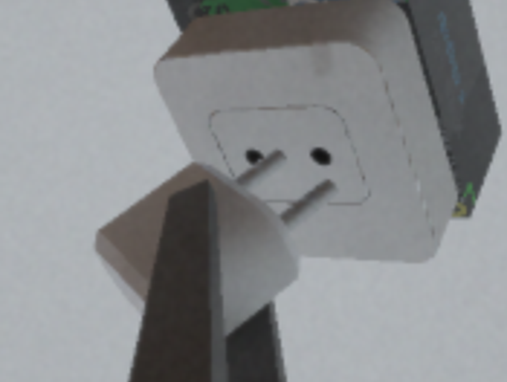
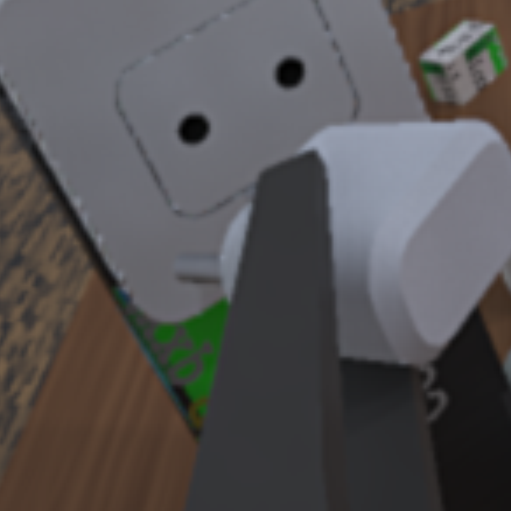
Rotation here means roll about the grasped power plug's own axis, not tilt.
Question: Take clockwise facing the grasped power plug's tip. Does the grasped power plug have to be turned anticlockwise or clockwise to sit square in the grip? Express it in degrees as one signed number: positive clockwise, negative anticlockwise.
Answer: 7.6
